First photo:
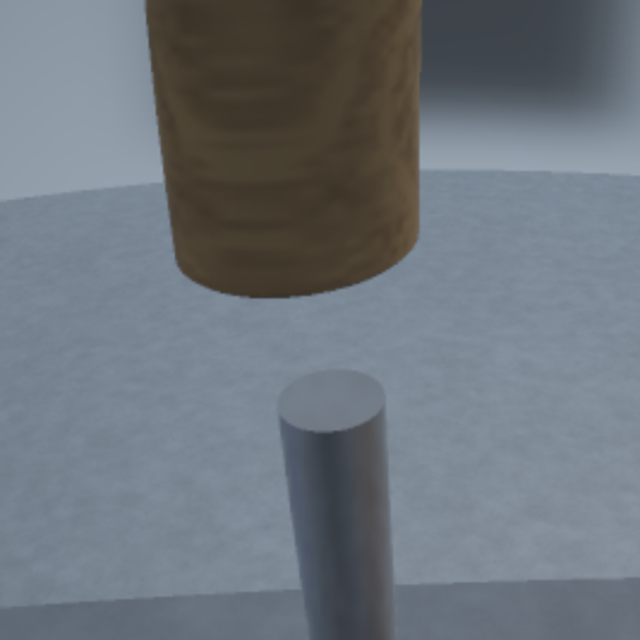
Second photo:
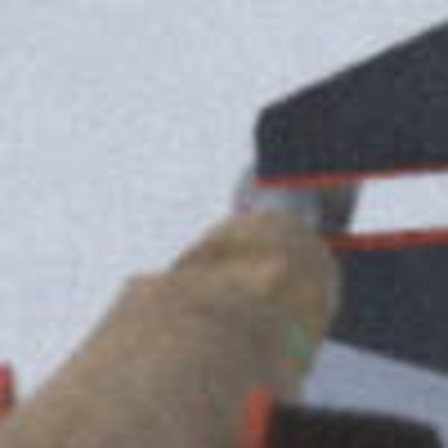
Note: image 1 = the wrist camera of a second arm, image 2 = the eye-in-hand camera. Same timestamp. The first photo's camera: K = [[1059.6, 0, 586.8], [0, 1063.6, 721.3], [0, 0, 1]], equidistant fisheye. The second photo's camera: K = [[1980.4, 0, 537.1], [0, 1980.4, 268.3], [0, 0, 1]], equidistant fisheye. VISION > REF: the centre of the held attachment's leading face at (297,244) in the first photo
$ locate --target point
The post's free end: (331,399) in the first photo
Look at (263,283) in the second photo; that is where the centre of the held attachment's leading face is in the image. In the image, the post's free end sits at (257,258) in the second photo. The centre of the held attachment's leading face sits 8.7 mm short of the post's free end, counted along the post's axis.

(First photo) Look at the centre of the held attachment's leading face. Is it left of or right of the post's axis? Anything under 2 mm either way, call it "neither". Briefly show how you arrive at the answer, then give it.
Leading end at (297,244), post at (331,399)
Gap along the axis ≈ 8.7 mm
Pushed straight on, it lands at (311,410)
Its miss has a component of 21.0 px left
Scale that way ≈ 21.25 px/mm
Offset = 21.0 / 21.25 = 1.0 mm
=> neither
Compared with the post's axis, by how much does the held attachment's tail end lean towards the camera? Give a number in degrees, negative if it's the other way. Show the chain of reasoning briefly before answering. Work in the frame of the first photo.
If it were straight, the held attachment would be seen about 64° from end-on
It's seen about 65° from end-on
Its tail end leans 65 - 64 = 1° away from the camera, so its leading end points towards the camera
=> -1
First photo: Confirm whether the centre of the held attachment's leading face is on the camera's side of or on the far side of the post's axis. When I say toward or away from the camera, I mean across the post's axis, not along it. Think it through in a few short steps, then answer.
Leading end at (297,244), post at (331,399)
Gap along the axis ≈ 8.7 mm
Pushed straight on, it lands at (311,410)
Its miss has a component of 9.5 px towards the camera
Scale that way ≈ 12.15 px/mm
Offset = 9.5 / 12.15 = 0.8 mm
=> camera's side
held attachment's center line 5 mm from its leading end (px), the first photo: (289,133)
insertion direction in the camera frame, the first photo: [-0.09, 0.61, 0.79]
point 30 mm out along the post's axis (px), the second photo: (215,321)
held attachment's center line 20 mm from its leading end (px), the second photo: (230,332)
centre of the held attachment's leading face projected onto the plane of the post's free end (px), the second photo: (272,268)
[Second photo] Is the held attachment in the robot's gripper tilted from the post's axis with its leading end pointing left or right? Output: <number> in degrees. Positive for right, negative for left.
1
